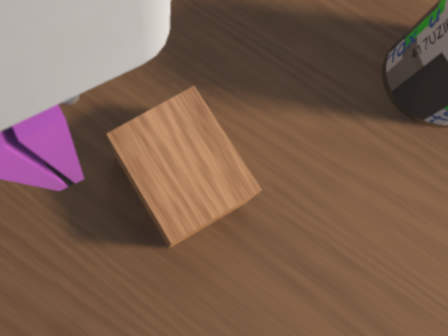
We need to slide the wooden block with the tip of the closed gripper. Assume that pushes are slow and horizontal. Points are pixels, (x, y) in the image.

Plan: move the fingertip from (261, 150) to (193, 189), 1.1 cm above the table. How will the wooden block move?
It slides, and turns clockwise by about 20° (seen from above).
